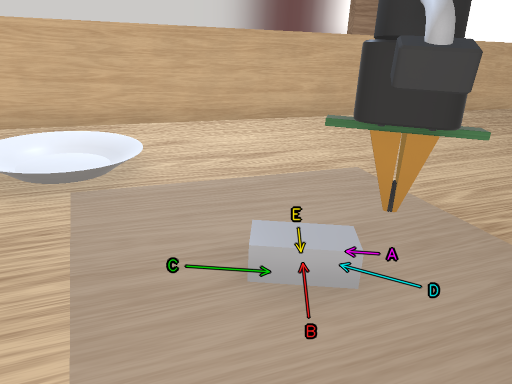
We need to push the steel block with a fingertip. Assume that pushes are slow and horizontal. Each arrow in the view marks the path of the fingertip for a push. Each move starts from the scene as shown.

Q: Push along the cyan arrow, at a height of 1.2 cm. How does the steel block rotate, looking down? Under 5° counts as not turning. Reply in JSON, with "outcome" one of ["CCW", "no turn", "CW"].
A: {"outcome": "no turn"}

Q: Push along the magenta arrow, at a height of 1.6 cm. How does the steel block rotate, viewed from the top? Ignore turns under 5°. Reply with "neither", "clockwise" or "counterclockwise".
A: neither

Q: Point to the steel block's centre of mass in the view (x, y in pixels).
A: [302, 252]
